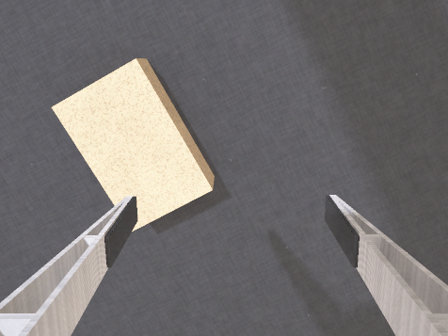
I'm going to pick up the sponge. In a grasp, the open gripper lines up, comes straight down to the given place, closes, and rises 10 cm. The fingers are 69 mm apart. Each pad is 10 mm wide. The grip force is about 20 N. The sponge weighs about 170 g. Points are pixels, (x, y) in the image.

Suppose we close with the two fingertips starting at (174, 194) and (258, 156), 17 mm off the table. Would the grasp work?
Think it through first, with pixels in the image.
Way in: a finger hits the sponge at (173, 207).
Answer: No
